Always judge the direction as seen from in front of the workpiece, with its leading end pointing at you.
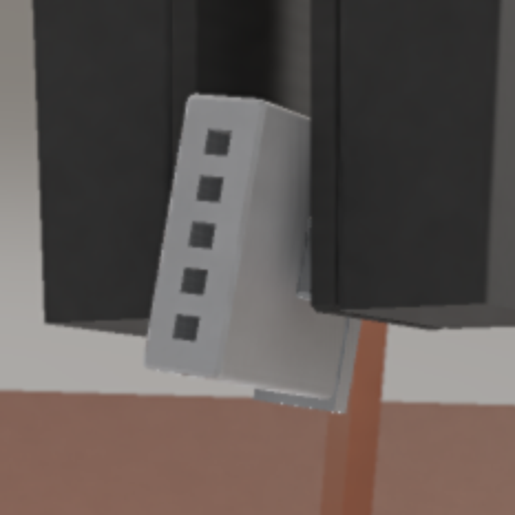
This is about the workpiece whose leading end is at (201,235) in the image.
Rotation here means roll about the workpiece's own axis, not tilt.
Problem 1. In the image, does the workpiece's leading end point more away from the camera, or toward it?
toward

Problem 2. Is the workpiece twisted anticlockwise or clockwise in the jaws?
clockwise
